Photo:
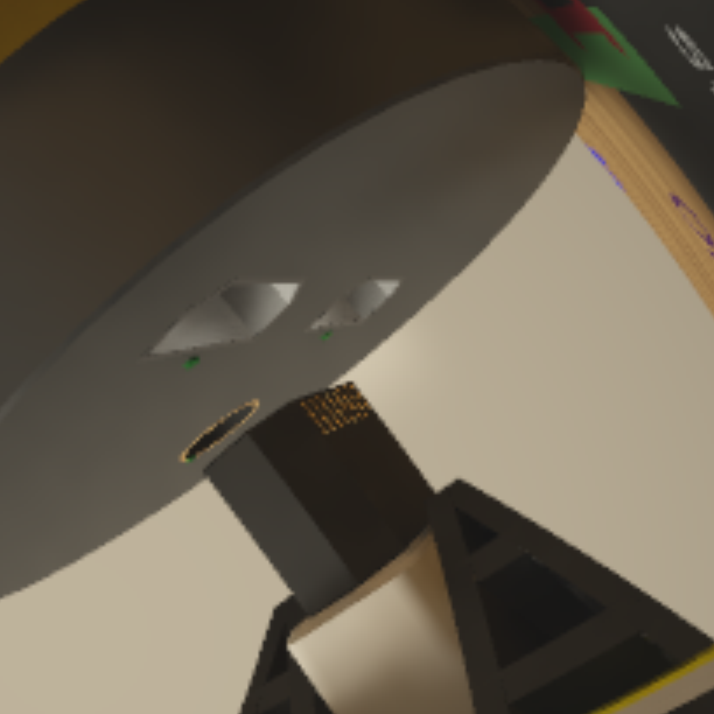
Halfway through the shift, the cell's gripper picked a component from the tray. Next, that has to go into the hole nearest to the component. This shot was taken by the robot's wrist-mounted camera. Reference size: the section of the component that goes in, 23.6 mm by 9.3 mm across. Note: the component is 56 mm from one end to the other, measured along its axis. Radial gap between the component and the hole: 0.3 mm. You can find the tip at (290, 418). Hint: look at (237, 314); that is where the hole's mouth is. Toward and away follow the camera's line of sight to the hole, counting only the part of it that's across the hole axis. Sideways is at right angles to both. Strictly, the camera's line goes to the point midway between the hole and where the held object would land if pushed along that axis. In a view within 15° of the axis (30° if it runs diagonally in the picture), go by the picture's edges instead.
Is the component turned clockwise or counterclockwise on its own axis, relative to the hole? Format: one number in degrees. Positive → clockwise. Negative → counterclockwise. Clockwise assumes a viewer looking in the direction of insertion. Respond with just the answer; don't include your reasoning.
1.7
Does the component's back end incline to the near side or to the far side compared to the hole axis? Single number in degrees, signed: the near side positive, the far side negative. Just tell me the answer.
0.0
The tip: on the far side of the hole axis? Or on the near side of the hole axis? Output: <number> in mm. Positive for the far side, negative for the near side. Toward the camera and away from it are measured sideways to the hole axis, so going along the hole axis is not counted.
-6
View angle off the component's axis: 82.9°
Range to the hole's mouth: 8.8 cm
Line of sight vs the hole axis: 75.2°
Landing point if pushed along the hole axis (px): (208, 317)
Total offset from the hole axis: 6 mm
